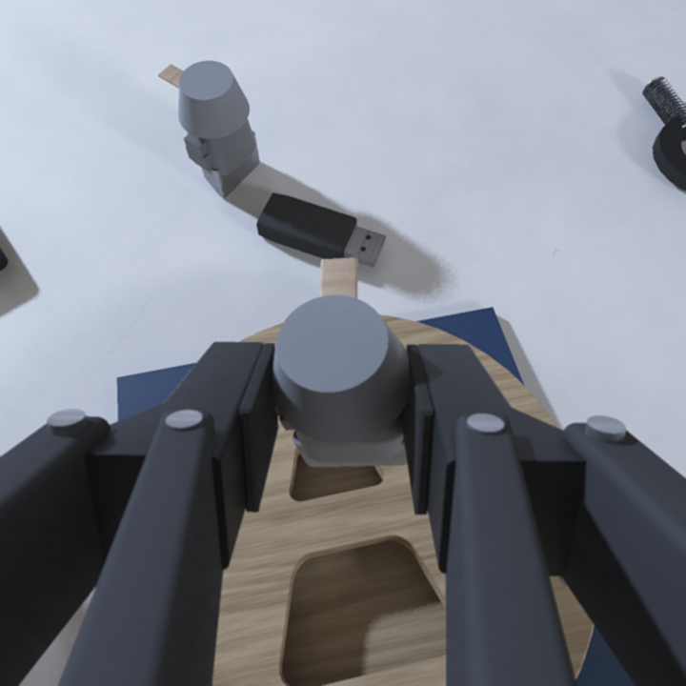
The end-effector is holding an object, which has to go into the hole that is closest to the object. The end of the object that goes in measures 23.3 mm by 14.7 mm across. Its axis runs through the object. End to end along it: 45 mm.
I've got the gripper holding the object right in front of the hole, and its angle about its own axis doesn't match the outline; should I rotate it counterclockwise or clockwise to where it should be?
Rotate it 13° counterclockwise.
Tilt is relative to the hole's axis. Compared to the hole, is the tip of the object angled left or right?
Right.
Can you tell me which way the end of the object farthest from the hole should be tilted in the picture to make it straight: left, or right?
Right
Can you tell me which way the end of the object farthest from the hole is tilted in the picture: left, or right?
Left
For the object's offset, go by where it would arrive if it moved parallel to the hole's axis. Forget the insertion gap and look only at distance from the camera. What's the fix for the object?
Move it away from the camera.
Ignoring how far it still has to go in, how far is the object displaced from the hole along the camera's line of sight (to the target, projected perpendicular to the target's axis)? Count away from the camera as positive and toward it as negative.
-2.8 mm
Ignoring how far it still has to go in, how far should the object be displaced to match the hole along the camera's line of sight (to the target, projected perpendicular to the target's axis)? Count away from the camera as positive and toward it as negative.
+2.8 mm
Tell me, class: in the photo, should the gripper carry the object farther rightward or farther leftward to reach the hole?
It should carry it farther leftward.
